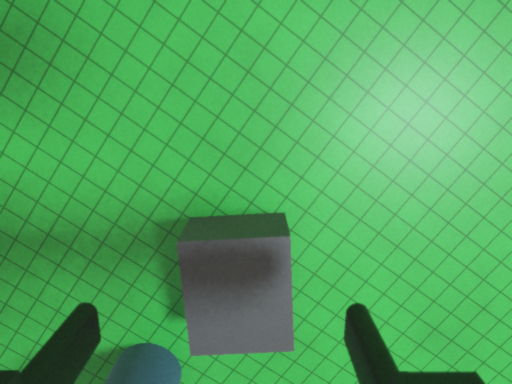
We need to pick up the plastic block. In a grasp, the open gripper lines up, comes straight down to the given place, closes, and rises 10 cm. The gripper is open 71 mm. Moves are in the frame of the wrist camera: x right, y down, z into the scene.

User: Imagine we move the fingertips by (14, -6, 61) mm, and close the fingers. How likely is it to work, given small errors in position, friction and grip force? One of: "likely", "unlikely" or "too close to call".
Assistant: too close to call

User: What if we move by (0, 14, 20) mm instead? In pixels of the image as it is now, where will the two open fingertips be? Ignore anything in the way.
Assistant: (125, 341) and (330, 342)

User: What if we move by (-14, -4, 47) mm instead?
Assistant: (116, 273) and (284, 274)
